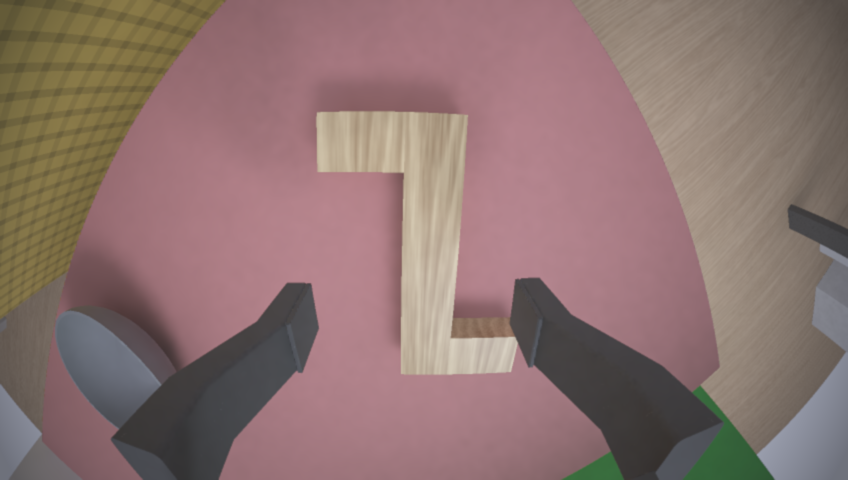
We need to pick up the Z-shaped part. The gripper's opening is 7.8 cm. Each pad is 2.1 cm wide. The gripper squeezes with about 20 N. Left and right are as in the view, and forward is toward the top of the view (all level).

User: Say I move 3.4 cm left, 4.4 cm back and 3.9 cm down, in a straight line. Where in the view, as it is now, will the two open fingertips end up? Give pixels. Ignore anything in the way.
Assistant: (287, 335) and (424, 336)

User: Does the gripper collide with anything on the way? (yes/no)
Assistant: no

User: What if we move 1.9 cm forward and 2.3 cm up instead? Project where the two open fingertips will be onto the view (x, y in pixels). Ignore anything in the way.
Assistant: (290, 291) and (536, 286)

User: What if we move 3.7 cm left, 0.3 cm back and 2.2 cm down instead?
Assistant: (254, 285) and (417, 285)

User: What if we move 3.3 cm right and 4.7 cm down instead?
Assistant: (401, 258) and (547, 254)

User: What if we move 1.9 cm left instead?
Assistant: (271, 304) and (464, 304)
